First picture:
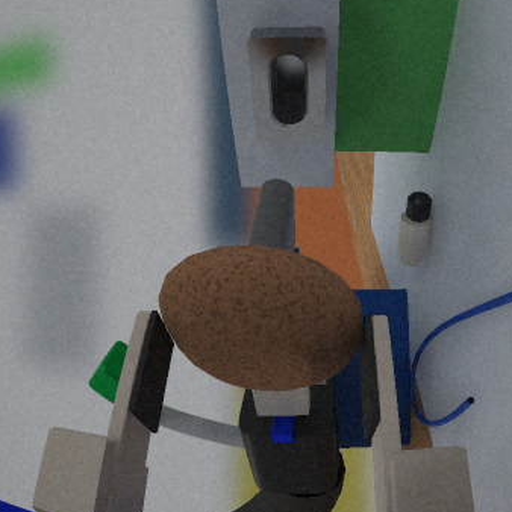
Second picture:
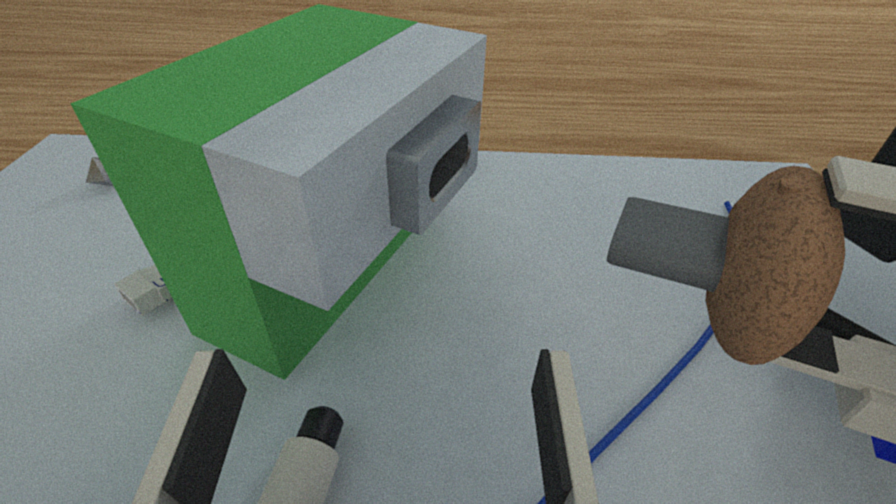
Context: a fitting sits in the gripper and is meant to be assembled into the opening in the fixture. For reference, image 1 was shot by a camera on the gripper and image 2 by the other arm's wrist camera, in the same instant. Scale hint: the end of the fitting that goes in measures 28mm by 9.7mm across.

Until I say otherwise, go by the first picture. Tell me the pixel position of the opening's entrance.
(288, 92)
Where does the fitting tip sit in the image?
(279, 211)
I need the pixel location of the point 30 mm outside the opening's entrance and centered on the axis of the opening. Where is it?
(284, 135)
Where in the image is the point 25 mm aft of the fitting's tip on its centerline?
(268, 279)
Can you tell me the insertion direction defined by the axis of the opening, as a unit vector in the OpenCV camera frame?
[0.00, -0.74, 0.67]
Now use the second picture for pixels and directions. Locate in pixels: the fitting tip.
(617, 228)
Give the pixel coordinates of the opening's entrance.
(451, 165)
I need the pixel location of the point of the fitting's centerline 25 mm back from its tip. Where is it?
(710, 250)
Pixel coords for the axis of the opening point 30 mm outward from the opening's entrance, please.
(534, 189)
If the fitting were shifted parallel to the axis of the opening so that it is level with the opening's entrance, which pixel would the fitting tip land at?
(440, 176)
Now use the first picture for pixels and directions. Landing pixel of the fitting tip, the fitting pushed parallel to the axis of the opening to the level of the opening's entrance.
(288, 110)
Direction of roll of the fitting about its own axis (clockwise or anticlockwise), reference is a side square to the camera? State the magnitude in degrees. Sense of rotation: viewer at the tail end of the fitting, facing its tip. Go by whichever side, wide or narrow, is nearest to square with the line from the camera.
10 degrees anticlockwise
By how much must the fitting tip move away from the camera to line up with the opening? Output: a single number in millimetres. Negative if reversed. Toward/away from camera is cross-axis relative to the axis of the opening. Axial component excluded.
-8.5
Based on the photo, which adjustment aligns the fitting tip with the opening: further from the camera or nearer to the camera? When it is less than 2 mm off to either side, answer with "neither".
nearer
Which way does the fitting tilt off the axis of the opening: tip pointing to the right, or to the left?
right
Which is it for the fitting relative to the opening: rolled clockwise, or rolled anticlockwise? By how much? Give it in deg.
0 degrees
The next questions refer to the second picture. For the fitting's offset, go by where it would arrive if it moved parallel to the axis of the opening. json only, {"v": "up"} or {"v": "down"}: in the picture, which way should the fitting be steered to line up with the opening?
{"v": "up"}
